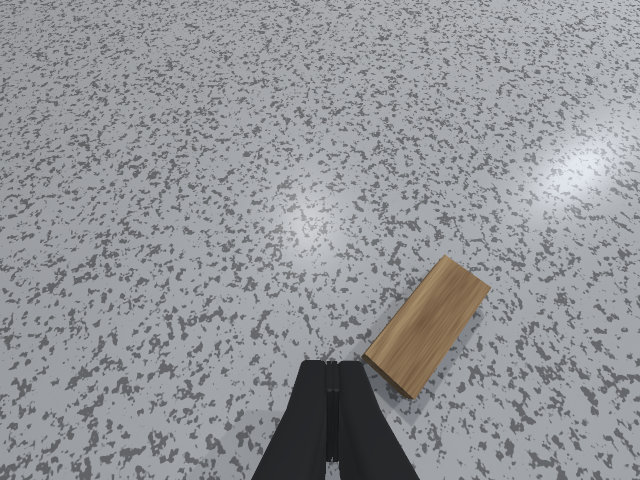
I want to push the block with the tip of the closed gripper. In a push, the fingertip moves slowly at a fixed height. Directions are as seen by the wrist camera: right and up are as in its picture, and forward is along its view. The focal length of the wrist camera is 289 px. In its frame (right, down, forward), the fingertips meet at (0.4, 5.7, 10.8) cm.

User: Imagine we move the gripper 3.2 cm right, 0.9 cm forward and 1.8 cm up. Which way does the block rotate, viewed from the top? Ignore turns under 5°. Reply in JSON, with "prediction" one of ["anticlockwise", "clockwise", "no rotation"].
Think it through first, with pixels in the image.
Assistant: The push goes from (331, 391) to (409, 335).
In the image, it goes mostly right.
The center of mass is at (425, 322).
The push's line passes through the center of mass.
Pushing right, through the center of mass, slides it with almost no turn.
Answer: {"prediction": "no rotation"}
